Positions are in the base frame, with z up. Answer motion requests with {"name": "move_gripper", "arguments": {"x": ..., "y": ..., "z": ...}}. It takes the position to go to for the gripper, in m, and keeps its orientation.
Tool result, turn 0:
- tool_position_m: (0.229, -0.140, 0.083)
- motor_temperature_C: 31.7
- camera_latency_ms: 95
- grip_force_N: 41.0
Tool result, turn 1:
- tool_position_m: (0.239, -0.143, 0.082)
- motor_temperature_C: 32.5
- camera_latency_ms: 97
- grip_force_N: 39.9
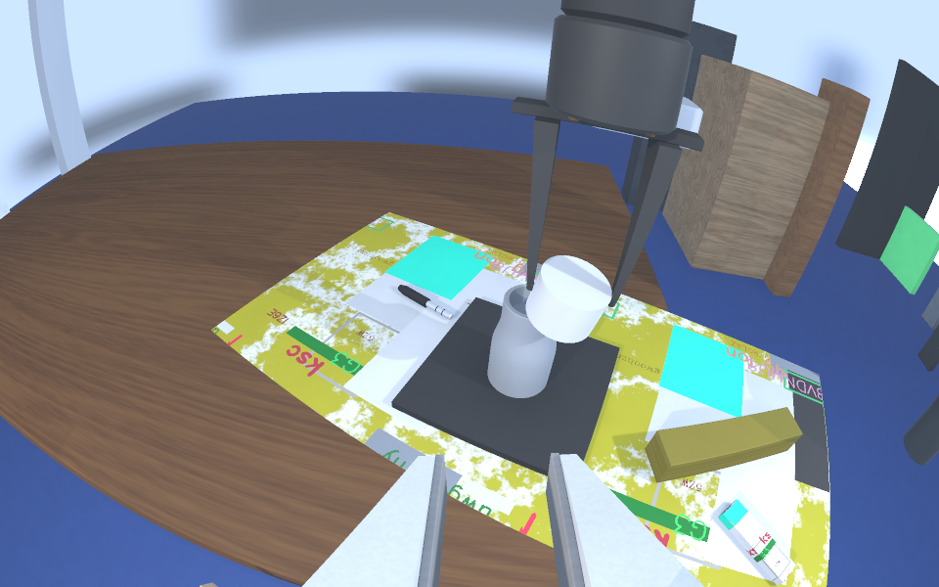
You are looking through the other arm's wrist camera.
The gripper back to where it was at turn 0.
{"name": "move_gripper", "arguments": {"x": 0.229, "y": -0.140, "z": 0.083}}
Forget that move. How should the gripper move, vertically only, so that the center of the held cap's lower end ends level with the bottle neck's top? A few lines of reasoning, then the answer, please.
Now at (0.239, -0.143, 0.082)
Move by (0.000, 0.000, -0.007)
x: 0.239 + 0.000 = 0.239
y: -0.143 + 0.000 = -0.143
z: 0.082 - 0.007 = 0.075
Answer: {"name": "move_gripper", "arguments": {"x": 0.239, "y": -0.143, "z": 0.075}}
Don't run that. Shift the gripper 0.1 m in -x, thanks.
{"name": "move_gripper", "arguments": {"x": 0.139, "y": -0.143, "z": 0.082}}
